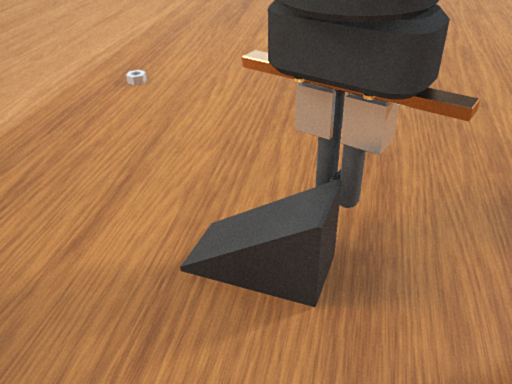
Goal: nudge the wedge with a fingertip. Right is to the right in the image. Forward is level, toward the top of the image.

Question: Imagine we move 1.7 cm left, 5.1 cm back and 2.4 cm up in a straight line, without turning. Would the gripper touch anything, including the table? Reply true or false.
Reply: true
